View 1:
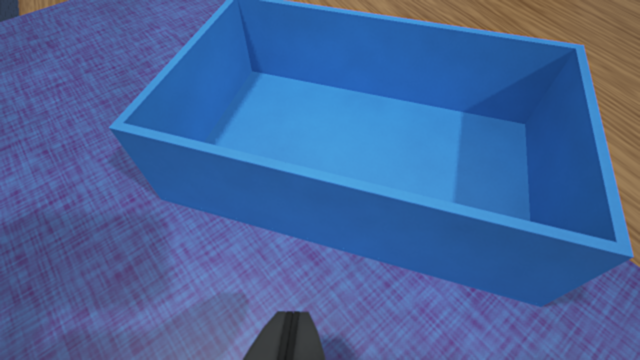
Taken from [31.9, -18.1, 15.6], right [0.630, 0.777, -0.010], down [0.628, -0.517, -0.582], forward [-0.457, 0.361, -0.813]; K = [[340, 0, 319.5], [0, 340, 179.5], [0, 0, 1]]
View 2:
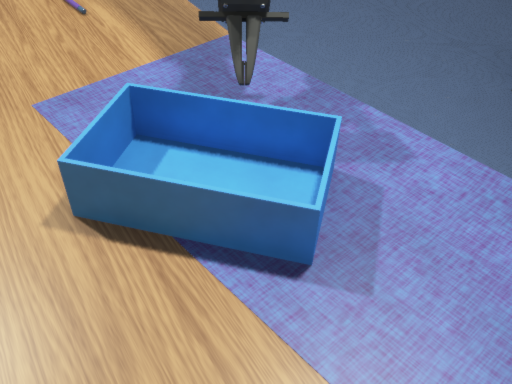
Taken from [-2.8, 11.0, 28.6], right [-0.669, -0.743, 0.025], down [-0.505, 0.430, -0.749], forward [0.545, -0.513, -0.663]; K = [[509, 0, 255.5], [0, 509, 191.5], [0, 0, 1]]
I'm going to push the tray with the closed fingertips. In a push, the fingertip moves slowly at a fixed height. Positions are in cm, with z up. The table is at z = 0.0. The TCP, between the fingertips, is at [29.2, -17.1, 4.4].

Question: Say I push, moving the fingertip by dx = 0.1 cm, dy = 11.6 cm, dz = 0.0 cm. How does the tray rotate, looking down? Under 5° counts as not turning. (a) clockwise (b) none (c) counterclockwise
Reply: c

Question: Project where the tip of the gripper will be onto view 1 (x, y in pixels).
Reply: [510, 143]

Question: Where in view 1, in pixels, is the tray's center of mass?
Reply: [362, 136]
